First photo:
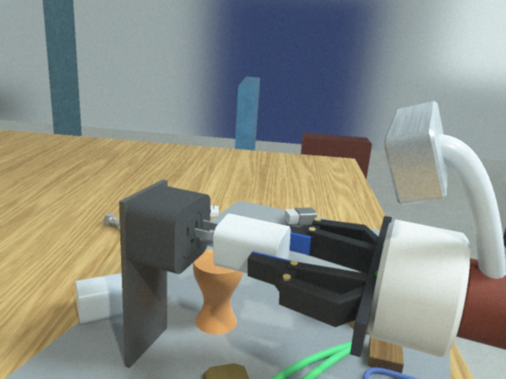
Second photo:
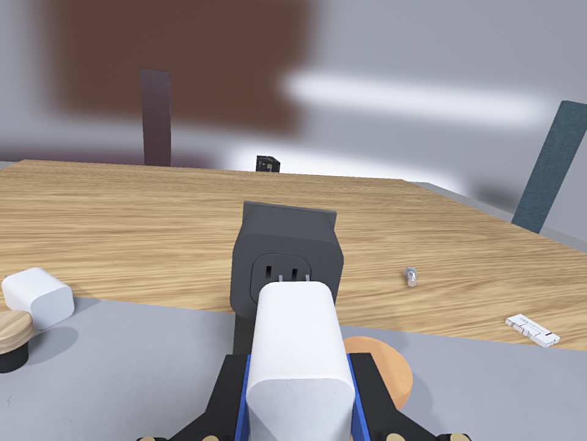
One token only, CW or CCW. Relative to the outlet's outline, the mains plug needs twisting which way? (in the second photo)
CW
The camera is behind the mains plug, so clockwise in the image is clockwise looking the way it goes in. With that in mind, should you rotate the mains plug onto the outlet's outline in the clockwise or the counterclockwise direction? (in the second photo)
Rotate it in the clockwise direction.
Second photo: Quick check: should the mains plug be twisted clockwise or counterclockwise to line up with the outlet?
clockwise
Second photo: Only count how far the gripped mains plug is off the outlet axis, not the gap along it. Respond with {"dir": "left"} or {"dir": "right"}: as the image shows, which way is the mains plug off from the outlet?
{"dir": "right"}
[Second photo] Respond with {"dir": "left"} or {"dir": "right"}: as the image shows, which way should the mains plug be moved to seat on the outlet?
{"dir": "left"}
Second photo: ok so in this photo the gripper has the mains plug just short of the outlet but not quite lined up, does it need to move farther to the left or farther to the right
farther to the left
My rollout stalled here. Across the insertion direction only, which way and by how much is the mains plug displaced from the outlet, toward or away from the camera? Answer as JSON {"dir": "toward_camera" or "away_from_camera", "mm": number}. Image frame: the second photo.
{"dir": "away_from_camera", "mm": 2.3}
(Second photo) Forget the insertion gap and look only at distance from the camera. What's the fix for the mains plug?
Move it toward the camera.
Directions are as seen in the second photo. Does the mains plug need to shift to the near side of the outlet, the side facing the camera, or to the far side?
near
